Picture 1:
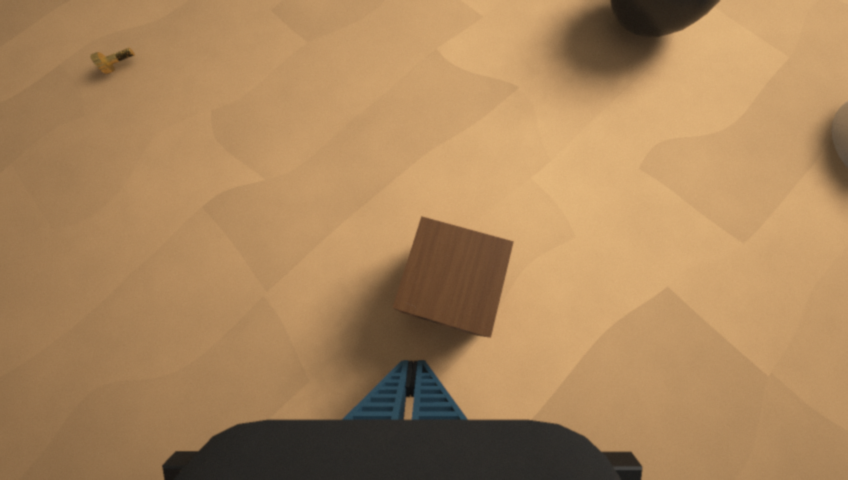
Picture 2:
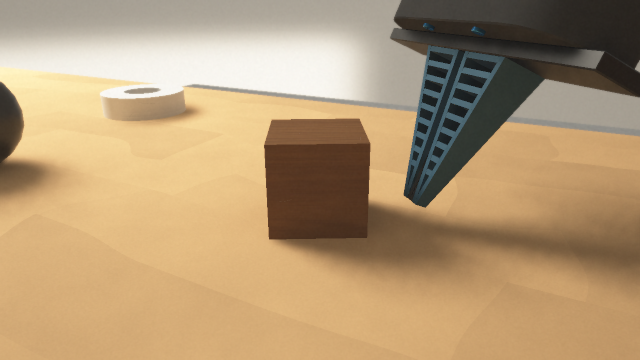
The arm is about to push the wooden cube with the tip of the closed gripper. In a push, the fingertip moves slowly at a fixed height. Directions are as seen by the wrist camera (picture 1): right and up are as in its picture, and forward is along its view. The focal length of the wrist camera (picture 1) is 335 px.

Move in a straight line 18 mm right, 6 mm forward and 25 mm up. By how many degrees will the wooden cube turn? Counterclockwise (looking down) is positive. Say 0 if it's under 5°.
15

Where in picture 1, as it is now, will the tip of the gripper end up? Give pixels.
(450, 309)
